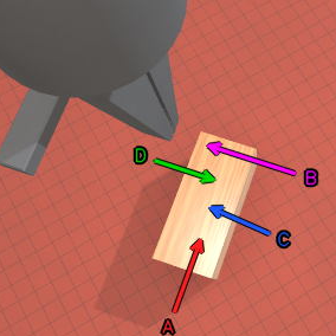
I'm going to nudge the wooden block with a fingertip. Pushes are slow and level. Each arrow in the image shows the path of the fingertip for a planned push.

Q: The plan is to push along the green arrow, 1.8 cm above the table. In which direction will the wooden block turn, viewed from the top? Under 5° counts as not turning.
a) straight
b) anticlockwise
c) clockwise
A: c
